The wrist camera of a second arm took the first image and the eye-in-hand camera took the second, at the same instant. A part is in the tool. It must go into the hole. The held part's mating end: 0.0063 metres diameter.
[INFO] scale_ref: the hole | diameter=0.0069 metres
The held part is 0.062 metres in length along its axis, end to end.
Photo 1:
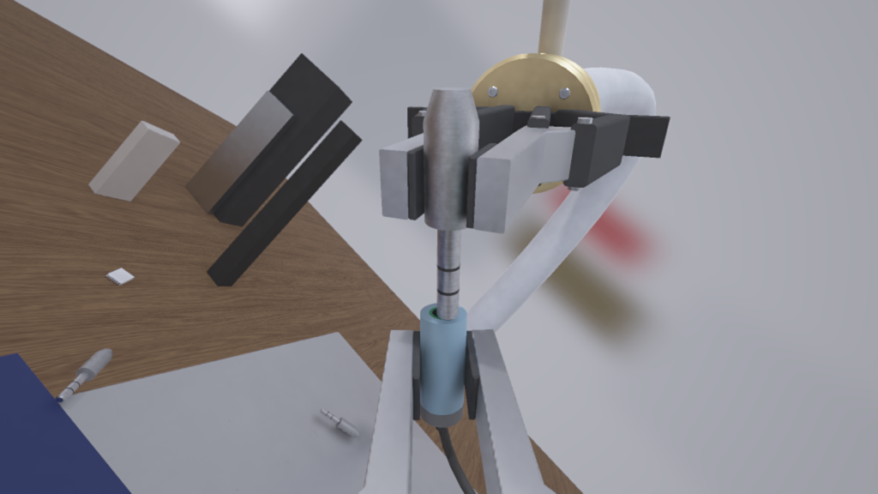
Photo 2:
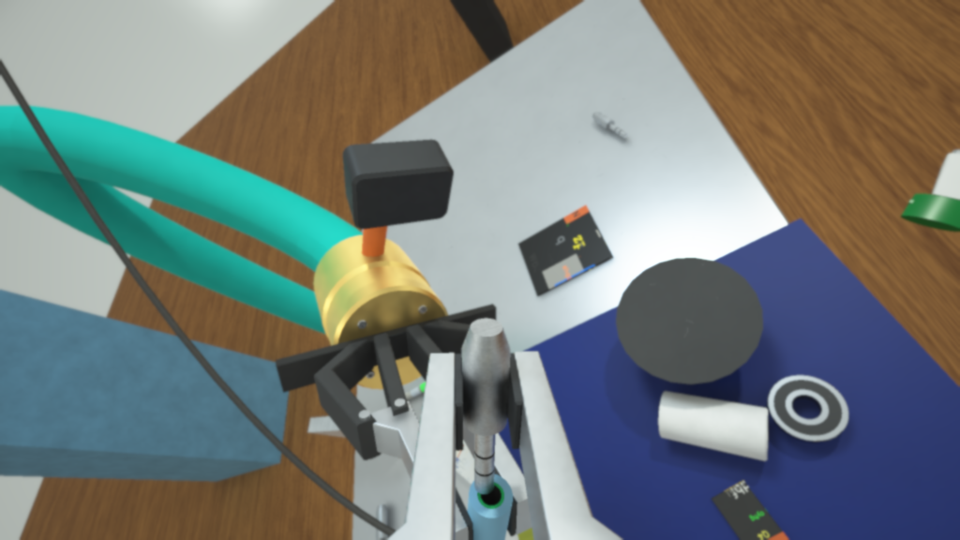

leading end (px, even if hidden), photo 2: (484, 487)
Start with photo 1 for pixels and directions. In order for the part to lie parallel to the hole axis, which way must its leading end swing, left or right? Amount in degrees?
left, 0.2°
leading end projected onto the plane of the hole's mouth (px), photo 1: (447, 317)
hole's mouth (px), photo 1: (443, 312)
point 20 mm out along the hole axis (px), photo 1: (444, 249)
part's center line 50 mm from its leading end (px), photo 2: (485, 363)
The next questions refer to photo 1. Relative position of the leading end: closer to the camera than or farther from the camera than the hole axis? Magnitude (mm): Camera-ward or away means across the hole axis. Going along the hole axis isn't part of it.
closer, 3 mm
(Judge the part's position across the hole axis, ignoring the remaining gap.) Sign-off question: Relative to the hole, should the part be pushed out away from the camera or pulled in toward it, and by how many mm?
Out away from the camera, 3 mm
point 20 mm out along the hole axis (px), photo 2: (495, 459)
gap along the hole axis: 0 mm
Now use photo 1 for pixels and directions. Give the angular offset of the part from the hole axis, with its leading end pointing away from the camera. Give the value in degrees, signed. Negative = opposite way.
+8.9
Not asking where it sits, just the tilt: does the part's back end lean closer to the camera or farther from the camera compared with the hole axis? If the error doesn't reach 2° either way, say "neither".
closer
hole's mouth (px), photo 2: (490, 494)
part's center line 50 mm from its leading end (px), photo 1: (450, 142)
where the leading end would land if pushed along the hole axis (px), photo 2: (484, 487)
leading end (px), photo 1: (447, 315)
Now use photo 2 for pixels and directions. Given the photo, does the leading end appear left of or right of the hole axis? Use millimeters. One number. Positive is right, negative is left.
-2
